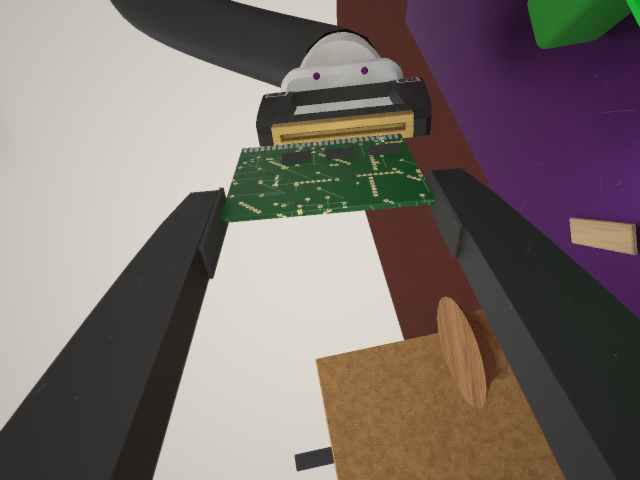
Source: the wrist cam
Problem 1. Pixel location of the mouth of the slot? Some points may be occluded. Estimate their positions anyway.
(342, 132)

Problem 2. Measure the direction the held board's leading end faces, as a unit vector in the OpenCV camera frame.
[-0.03, -0.60, 0.80]

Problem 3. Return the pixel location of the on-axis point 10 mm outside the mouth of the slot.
(342, 138)

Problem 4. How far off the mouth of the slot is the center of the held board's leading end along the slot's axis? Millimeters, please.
Can't tell exactly when looking along the axis: roughly 33 to 52 mm. A side view would settle it.

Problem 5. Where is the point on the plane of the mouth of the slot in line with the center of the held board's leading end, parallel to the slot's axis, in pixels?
(325, 114)

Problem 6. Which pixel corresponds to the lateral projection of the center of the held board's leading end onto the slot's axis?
(342, 165)

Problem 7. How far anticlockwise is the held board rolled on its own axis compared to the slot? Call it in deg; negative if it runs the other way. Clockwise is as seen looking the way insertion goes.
-2

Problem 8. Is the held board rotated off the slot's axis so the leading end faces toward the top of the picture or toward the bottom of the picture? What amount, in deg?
up, 6 degrees

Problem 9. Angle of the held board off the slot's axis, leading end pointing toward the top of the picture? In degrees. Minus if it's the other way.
6

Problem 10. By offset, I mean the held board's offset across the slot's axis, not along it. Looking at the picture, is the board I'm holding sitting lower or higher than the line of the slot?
higher

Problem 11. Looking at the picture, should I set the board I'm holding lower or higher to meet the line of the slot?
lower

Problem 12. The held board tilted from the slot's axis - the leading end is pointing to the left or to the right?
left
